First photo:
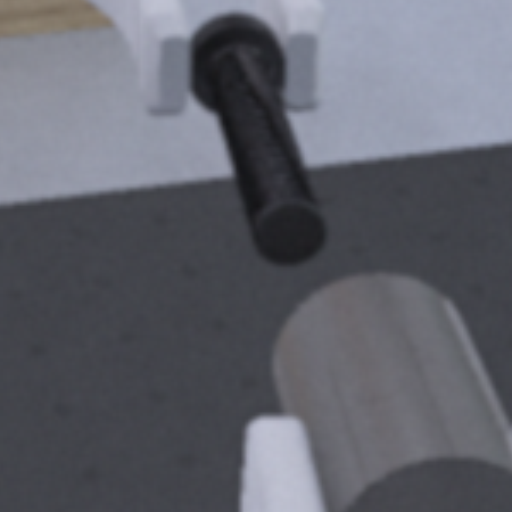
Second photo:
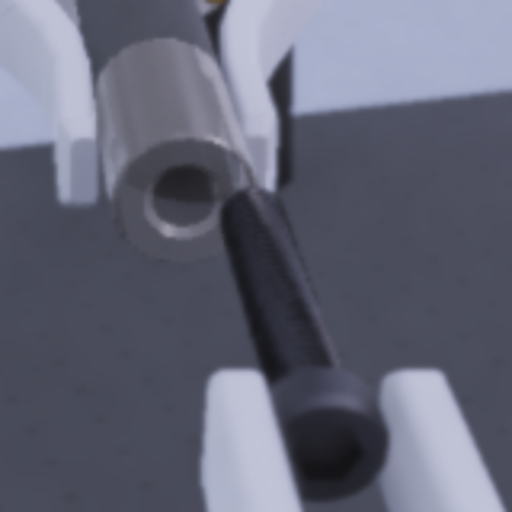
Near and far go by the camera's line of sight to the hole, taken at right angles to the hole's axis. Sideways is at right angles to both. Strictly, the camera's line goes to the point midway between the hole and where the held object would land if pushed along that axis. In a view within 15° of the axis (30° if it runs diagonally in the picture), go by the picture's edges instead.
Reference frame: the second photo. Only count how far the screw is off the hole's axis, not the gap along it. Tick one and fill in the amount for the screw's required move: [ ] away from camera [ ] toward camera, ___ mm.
Away from camera, 3 mm
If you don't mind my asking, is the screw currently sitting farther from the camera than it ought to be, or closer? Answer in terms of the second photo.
closer
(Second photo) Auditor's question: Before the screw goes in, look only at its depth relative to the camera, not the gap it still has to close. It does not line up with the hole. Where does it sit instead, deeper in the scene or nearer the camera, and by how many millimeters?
Nearer the camera, 3 mm
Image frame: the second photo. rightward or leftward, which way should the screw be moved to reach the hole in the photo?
leftward
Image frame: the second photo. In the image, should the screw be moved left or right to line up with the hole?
Left
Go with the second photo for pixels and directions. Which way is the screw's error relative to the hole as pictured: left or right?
Right
